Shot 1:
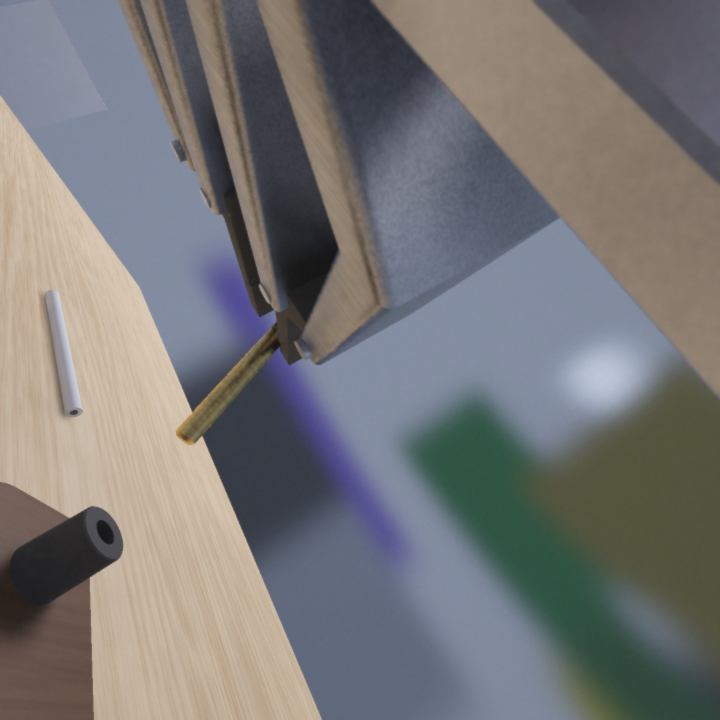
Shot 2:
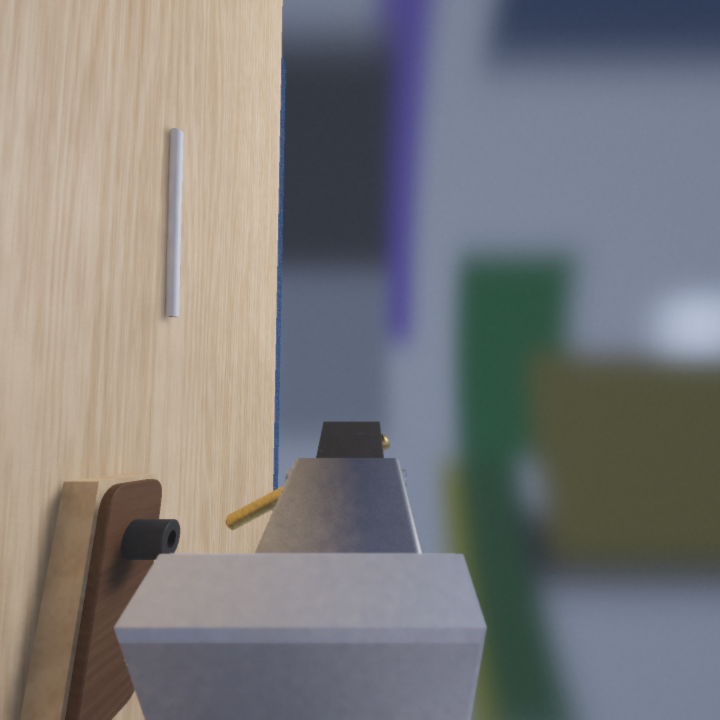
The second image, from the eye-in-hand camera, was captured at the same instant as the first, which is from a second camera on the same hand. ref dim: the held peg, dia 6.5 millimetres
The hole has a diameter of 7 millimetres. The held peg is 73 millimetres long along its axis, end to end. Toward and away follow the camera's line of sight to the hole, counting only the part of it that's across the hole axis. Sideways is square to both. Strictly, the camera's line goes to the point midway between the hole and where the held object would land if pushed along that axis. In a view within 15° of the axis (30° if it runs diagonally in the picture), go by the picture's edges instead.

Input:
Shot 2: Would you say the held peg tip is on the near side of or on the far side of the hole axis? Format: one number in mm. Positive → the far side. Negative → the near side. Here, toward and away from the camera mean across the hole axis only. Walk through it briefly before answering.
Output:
Shot 2: tip at (228, 523), hole at (171, 539)
Shot 1: tip at (182, 440), hole at (105, 532)
Let g be the gap along the axis, d the offset away from shot 2's camera, and s the offset downward in shot 2
s ≈ -5.8 mm
In shot 2 it looks 19.8 mm out along the axis: 0.9 g + 0.43 d + 0.01 s = 19.8
In shot 1 it looks -10.9 mm across the axis (down is positive): 0.81 d + 0.59 s = -10.9
Solving: g = 26.5 mm, d = -9.2 mm
So: -9.2
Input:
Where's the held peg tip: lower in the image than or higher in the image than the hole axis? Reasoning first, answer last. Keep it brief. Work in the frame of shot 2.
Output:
Tip at (228, 523), hole at (171, 539)
Gap along the axis ≈ 26.3 mm
Pushed straight in, it lands at (164, 523)
Its miss has a component of 15.9 px toward the top of the picture
Scale that way ≈ 2.72 px/mm
Offset = 15.9 / 2.72 = 5.8 mm
So: higher
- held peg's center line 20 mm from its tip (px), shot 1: (230, 387)
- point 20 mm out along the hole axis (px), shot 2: (218, 539)
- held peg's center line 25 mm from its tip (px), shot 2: (283, 494)
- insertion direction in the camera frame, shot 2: [-1.00, 0.00, 0.00]
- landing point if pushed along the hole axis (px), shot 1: (84, 495)
